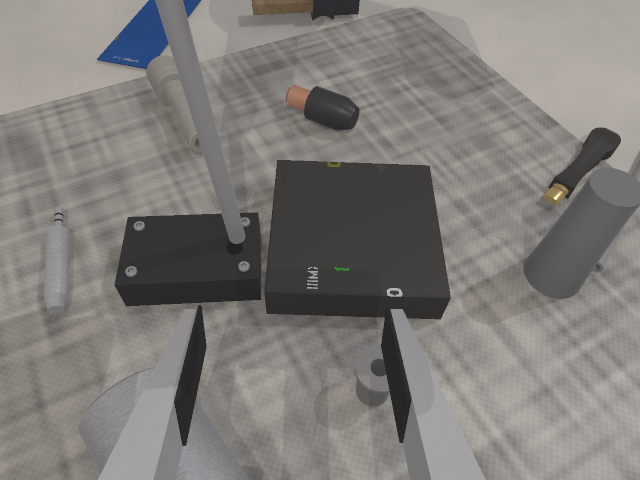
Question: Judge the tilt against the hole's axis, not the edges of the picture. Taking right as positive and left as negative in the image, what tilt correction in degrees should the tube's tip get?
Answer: -4°
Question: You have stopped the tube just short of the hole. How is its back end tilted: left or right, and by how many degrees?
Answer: Left, 4°
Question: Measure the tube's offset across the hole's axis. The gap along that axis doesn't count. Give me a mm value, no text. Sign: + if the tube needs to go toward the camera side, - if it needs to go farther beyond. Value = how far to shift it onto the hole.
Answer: 4
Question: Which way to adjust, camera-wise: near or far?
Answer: Near.
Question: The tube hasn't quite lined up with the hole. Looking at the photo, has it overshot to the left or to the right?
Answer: It has overshot to the right.
